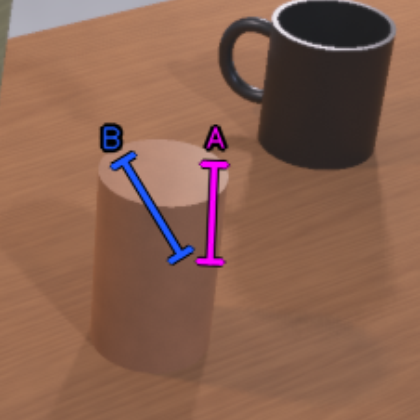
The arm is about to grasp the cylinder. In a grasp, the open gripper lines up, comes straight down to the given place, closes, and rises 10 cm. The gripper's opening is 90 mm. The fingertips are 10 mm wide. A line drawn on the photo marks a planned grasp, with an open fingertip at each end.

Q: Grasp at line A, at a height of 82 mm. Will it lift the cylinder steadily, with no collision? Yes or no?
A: No
